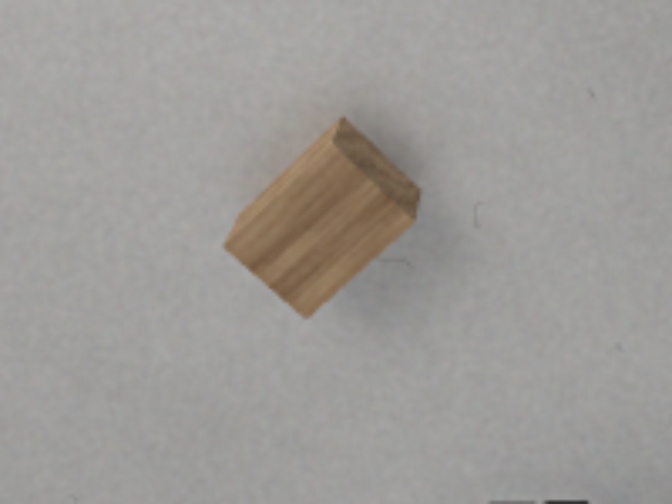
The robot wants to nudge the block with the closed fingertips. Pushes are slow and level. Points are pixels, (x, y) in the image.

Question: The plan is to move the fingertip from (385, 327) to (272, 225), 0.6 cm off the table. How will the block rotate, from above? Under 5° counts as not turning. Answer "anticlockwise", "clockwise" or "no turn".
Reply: clockwise
